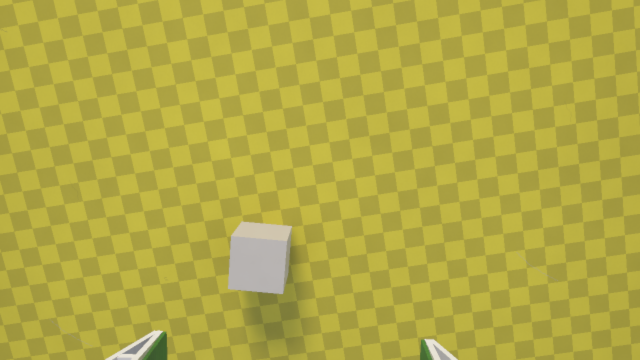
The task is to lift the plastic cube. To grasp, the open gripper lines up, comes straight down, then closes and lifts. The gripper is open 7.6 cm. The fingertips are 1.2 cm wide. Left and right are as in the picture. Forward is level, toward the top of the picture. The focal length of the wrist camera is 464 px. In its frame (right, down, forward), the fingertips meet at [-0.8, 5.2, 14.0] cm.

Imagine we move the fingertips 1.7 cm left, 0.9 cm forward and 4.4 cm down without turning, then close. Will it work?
No
